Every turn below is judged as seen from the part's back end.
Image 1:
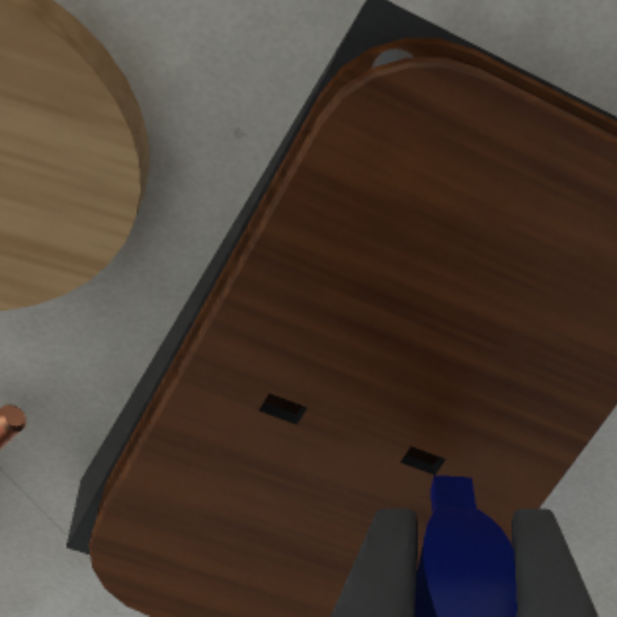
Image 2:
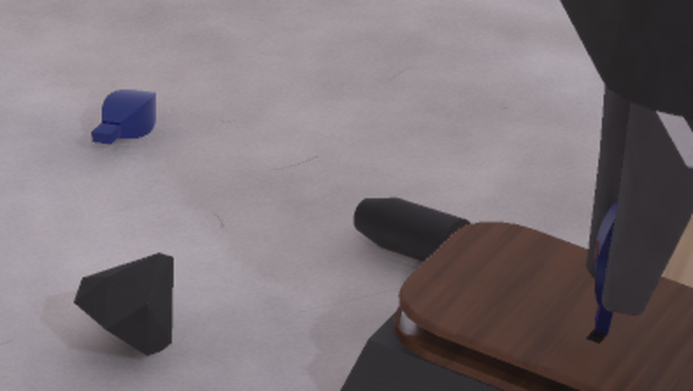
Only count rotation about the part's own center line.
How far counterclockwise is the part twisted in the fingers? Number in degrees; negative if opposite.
-10
